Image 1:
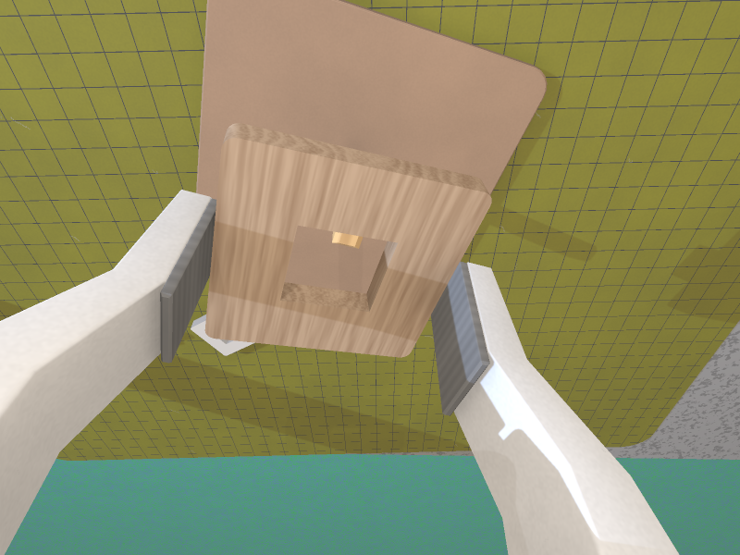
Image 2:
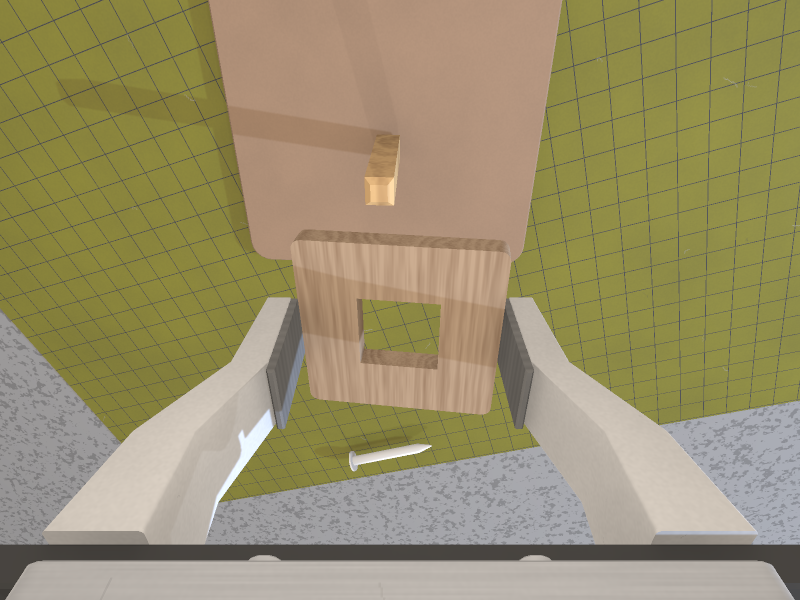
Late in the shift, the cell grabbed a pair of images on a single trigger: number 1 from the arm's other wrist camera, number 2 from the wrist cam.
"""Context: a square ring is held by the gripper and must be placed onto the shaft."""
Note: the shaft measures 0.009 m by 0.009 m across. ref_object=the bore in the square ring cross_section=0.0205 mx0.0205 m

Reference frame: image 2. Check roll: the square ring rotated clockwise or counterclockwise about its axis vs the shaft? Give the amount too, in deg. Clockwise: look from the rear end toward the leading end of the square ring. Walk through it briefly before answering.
Across its leading end, its midline runs from (308, 314) to (498, 328)
Matched to the shaft, that would run from (308, 314) to (498, 328)
So it's rolled about 0°
=> 0°
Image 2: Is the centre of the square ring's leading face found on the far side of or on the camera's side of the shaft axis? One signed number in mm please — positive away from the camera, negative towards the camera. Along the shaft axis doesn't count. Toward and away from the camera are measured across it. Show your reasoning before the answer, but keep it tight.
Image 2: leading end at (401, 321), shaft at (379, 193)
Image 1: leading end at (335, 254), shaft at (349, 238)
Let g be the gap along the axis, d the offset away from image 2's camera, and s the offset to the right in image 2
s ≈ 10.5 mm
In image 2 it looks 30.8 mm out along the axis: 0.36 g + 0.93 d - 0.09 s = 30.8
In image 1 it looks 3.7 mm out along the axis: 0.59 g - 0.76 d - 0.28 s = 3.7
Solving: g = 36.8 mm, d = 19.9 mm
=> +19.9
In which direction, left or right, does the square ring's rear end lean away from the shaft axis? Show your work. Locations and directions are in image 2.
Leading end at (401, 321)
10 mm back along its center line: (396, 345)
If it were straight, that would be at (400, 344)
The difference has a component of 3.7 px left
At about 4.08 px/mm, that's 3.7 / 4.08 = 0.9 mm
Its rear end leans asin(0.9 / 10) = 5° that way, so its leading end points right
=> left
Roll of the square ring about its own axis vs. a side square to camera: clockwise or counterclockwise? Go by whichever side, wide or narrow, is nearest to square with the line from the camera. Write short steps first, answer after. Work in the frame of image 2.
Across its leading end, its midline runs from (308, 314) to (498, 328)
Square to the camera, that would run from (307, 301) to (495, 341)
So it's rolled about 10° counterclockwise
=> counterclockwise
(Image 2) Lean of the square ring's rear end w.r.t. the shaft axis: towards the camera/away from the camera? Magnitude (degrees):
away, 1°
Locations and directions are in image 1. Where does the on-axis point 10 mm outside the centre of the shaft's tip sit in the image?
(348, 258)
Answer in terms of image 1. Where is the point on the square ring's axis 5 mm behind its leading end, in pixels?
(336, 269)
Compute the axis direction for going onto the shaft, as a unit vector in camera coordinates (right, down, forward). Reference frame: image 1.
[-0.02, -0.66, 0.75]
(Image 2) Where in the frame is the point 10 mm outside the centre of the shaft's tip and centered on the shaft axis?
(376, 206)
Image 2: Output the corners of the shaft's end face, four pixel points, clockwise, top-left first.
(370, 185), (387, 185), (387, 202), (370, 201)
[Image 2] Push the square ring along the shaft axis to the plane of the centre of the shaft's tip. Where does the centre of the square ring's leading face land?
(405, 255)
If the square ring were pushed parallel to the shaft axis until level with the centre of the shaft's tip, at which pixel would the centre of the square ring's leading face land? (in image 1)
(340, 173)
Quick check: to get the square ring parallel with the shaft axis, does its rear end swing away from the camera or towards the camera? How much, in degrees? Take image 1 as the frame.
towards, 1°
